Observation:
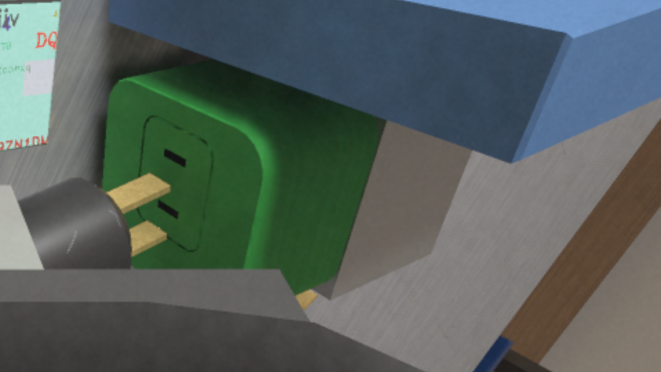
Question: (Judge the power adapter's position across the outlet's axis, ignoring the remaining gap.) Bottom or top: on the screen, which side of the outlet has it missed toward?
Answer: bottom
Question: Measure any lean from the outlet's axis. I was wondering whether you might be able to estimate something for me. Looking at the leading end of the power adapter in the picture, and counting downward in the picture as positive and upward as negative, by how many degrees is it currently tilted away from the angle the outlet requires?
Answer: -6°
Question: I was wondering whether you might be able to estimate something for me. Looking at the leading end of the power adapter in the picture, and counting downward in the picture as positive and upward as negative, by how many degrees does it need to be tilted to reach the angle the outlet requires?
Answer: +6°
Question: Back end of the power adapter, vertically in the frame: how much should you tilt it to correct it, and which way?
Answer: 6°, up
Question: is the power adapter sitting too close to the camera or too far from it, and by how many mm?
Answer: too far from the camera, 1.6 mm
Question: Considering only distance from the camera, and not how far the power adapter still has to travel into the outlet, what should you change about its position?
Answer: Move it closer to the camera
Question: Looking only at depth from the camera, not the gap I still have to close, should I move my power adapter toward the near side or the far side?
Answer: Toward the near side.
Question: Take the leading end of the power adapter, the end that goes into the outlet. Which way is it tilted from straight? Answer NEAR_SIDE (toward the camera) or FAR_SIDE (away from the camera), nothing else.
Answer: NEAR_SIDE
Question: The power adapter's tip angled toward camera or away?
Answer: toward
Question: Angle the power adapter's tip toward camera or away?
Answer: away
